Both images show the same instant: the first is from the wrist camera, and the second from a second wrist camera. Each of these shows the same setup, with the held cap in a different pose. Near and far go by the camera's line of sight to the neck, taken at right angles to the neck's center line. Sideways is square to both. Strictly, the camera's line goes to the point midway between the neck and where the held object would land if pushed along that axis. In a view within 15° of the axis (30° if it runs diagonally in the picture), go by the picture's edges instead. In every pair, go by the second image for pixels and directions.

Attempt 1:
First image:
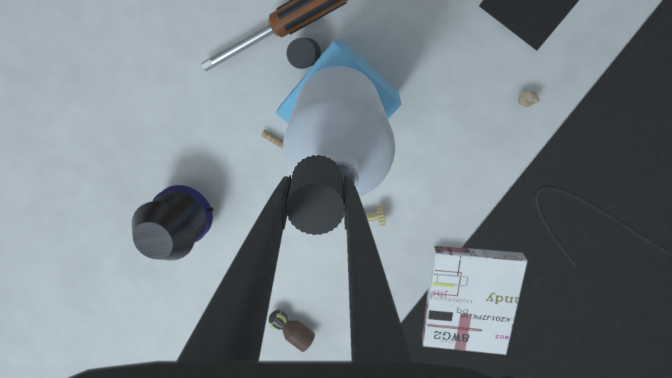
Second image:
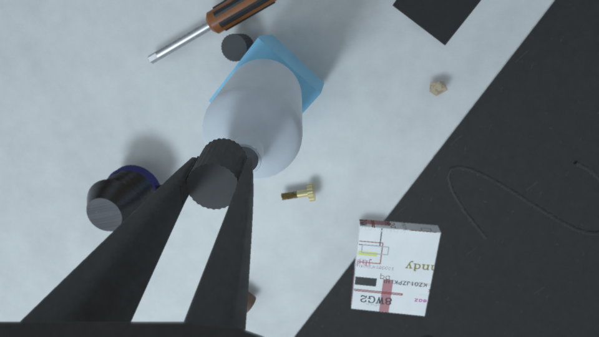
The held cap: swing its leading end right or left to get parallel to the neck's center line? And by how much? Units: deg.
Right, 0.7°
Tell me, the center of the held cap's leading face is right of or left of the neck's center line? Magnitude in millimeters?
Left, 9.4 mm
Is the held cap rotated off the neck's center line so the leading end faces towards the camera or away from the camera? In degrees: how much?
Away, 0.4°

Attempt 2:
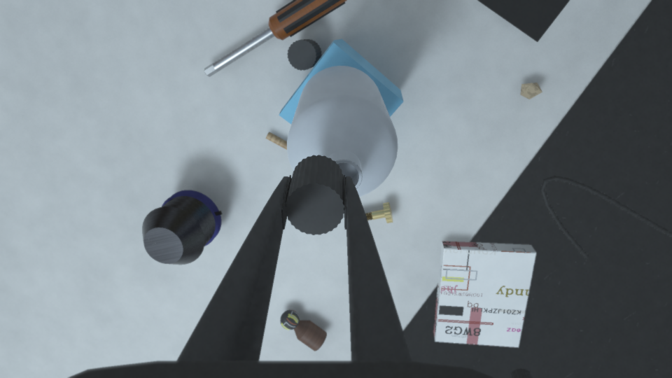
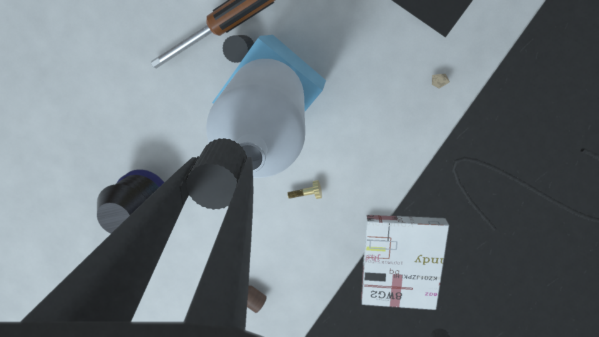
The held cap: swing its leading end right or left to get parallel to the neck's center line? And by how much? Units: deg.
0.0°
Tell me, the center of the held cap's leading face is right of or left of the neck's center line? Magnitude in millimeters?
Left, 11.0 mm
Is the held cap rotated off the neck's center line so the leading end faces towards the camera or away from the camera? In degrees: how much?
0.0°

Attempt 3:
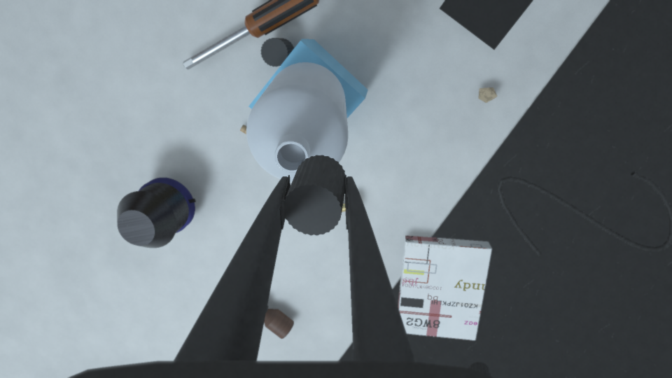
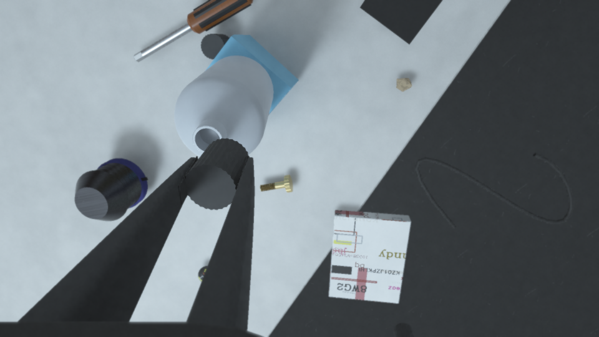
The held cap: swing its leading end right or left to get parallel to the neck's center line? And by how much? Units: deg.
Left, 3.3°
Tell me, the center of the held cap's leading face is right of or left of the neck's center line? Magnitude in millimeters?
Right, 13.9 mm
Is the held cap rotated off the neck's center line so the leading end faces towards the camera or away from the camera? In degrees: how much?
Towards, 4.3°

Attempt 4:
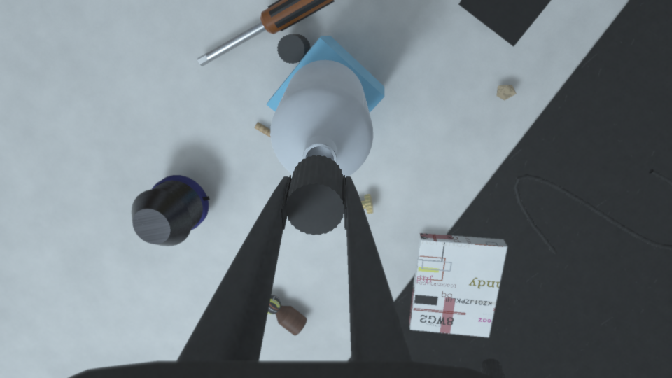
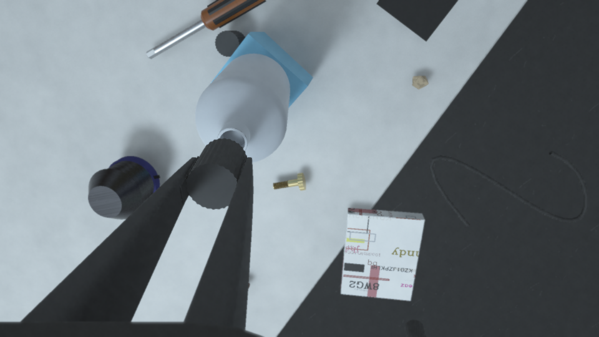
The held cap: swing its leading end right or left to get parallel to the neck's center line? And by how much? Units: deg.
0.0°
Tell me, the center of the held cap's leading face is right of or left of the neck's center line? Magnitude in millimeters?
0.0 mm
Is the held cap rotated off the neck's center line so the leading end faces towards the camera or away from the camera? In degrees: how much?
0.0°

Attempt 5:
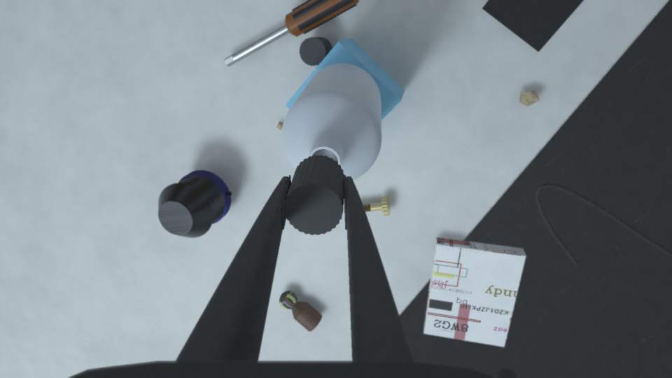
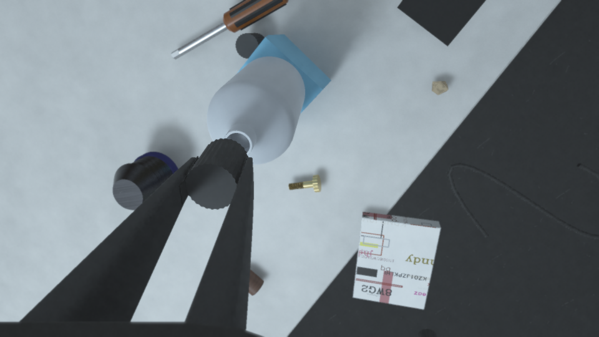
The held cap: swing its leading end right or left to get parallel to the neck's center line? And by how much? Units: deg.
Right, 2.7°
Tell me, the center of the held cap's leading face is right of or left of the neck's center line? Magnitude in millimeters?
Right, 1.2 mm
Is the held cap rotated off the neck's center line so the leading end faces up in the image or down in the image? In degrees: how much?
Down, 0.1°

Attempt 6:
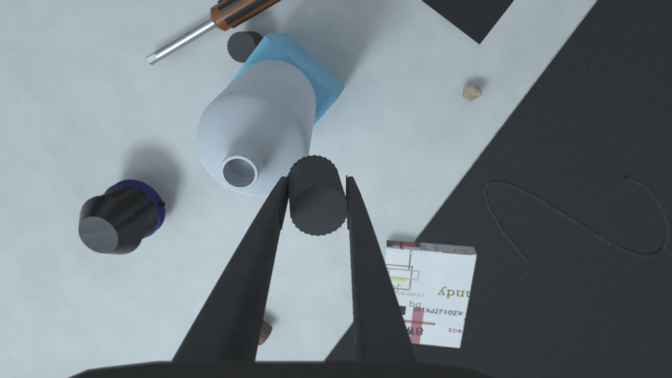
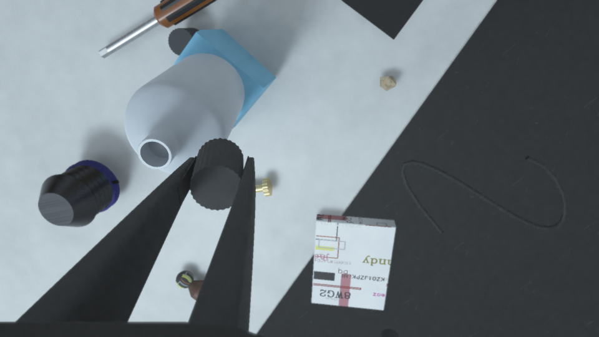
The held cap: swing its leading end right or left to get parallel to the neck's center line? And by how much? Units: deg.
Right, 7.5°
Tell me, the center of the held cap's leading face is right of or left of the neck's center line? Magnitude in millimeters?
Right, 33.9 mm
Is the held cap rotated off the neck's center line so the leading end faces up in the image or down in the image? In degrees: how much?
Up, 1.0°
